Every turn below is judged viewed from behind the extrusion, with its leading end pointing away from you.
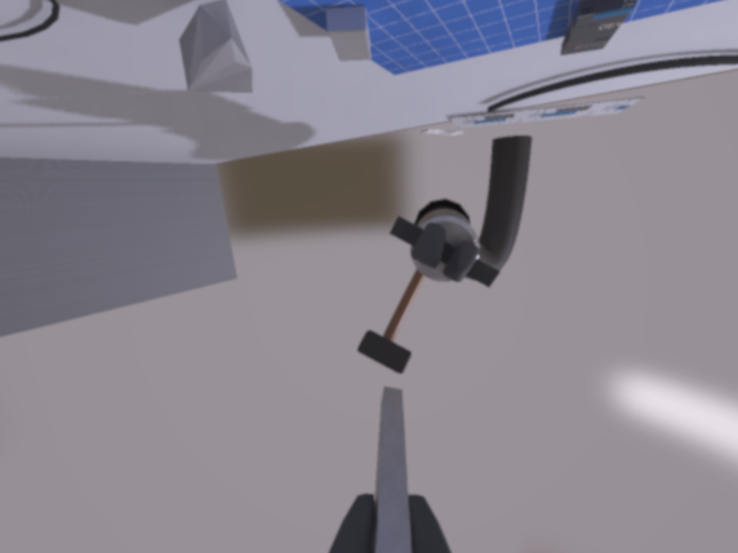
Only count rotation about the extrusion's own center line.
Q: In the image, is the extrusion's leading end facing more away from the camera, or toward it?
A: Away
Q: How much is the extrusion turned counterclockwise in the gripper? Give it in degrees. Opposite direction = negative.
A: -11
